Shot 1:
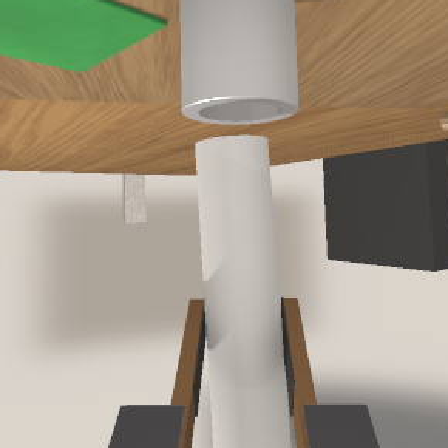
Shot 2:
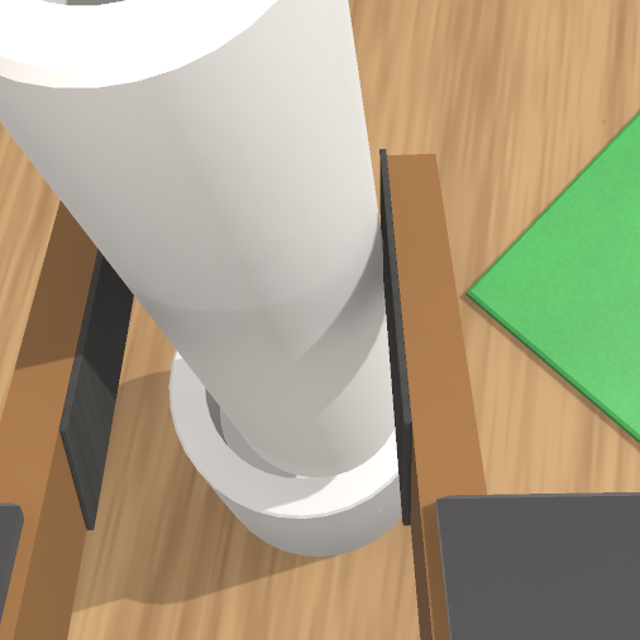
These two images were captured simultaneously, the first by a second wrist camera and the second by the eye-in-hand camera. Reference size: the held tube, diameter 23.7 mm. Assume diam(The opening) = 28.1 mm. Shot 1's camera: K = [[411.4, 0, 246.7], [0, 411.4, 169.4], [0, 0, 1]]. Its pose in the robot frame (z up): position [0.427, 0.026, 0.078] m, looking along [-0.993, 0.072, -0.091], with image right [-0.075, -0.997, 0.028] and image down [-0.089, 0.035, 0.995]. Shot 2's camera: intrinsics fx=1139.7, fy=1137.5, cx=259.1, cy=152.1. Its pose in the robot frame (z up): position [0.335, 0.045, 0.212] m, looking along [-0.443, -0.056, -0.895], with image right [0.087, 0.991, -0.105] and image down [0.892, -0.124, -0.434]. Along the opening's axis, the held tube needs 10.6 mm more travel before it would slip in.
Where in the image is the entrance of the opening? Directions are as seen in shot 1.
(240, 112)
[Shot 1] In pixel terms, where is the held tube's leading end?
(231, 142)
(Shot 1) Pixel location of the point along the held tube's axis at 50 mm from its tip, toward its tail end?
(242, 299)
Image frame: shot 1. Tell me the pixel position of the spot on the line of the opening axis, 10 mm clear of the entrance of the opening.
(241, 142)
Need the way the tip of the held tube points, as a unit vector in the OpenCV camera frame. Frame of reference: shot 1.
[-0.07, -0.99, 0.09]
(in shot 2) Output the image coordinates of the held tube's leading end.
(316, 389)
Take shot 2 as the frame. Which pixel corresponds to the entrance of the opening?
(299, 381)
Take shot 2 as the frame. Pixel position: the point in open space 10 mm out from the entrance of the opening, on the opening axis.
(294, 362)
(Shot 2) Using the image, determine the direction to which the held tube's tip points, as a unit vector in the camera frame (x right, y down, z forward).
[0.15, 0.43, 0.89]
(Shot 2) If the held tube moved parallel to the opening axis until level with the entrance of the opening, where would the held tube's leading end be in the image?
(321, 407)
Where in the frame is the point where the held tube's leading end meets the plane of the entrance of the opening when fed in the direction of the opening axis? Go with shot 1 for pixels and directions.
(230, 110)
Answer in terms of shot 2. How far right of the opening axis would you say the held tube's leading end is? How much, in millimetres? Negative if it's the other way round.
3.1
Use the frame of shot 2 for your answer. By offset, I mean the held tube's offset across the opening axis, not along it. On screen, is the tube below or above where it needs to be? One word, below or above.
below
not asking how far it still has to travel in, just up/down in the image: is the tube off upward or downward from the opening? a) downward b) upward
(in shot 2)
a
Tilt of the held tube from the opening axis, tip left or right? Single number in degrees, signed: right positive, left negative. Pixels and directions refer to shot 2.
2
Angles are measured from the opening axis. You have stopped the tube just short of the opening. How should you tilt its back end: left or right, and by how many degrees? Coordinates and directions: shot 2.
Right, 2°
